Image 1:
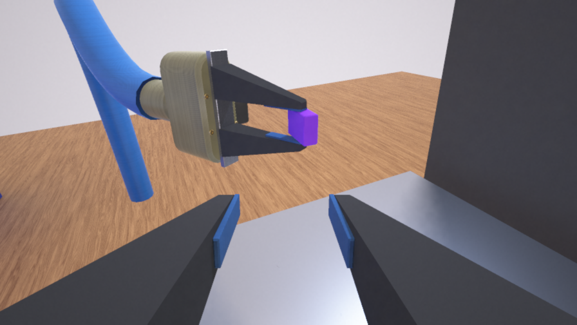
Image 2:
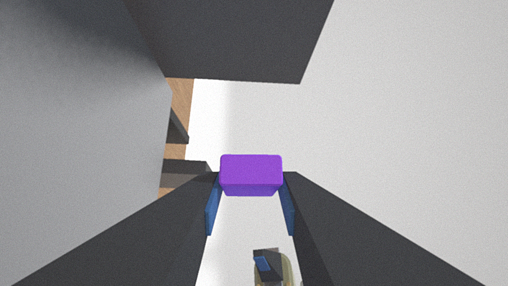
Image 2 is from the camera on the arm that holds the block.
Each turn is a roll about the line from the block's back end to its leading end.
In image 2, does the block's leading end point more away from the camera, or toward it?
Away
